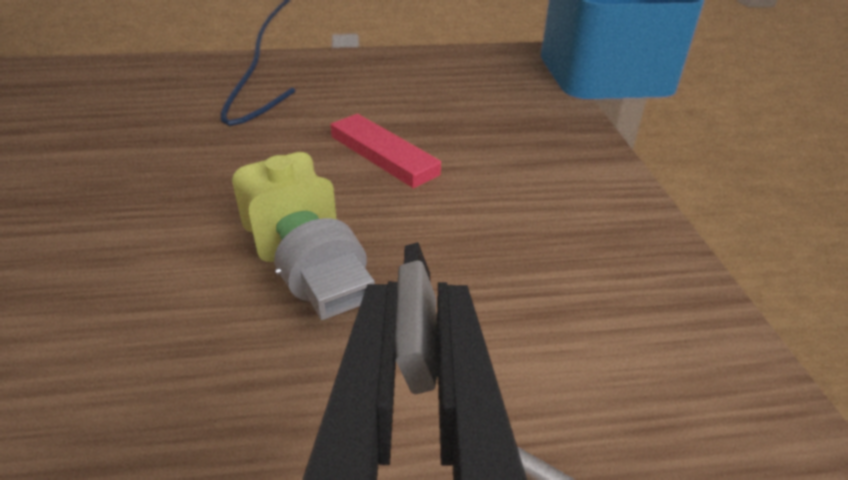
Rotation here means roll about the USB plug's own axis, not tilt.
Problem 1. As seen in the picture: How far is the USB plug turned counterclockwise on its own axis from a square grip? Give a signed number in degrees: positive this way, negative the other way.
19
